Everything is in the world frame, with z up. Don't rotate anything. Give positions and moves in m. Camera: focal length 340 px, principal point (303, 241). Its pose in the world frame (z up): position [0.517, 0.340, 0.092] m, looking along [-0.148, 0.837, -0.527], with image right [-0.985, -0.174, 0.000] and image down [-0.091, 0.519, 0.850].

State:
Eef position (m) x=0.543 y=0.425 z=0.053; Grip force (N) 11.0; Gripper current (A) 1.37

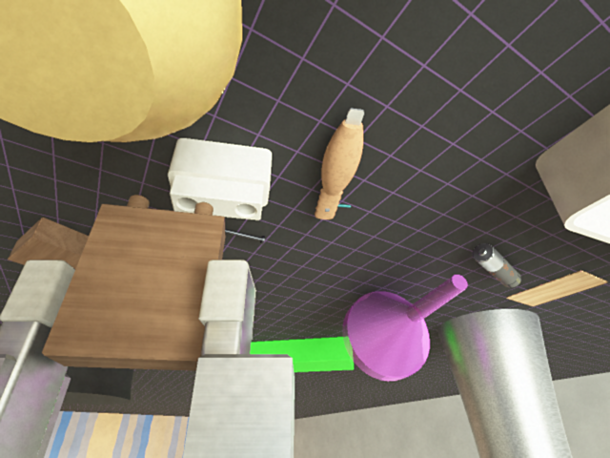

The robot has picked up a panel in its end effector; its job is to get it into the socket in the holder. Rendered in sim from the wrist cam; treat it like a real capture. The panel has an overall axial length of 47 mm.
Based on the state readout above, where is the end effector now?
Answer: x=0.543 y=0.425 z=0.053

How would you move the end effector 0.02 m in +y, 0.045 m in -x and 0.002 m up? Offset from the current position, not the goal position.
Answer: x=-0.045 y=0.020 z=0.002

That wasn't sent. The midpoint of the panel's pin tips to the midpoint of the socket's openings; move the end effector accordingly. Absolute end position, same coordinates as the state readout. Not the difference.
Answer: x=0.531 y=0.431 z=0.049
